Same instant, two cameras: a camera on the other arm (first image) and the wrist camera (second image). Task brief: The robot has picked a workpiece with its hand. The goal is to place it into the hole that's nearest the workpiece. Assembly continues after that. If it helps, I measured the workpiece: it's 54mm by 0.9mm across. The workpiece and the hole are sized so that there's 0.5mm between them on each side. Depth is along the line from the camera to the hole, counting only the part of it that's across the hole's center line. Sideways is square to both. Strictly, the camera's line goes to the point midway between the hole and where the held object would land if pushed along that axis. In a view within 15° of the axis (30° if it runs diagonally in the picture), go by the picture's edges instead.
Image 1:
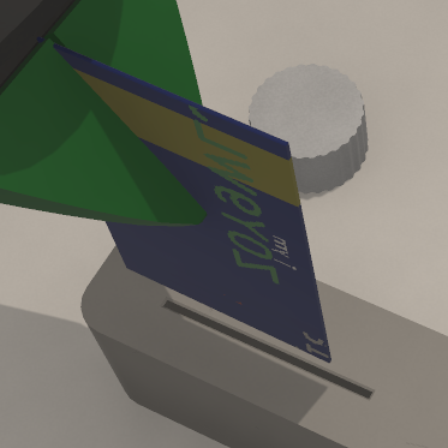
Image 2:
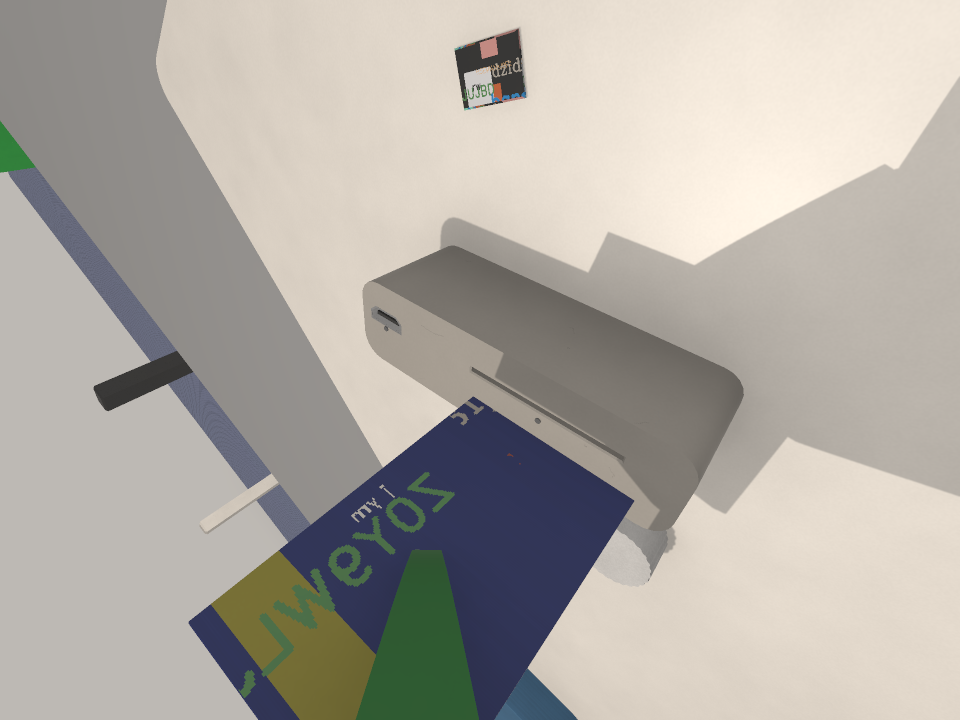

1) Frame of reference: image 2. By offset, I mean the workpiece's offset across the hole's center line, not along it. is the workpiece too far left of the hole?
no
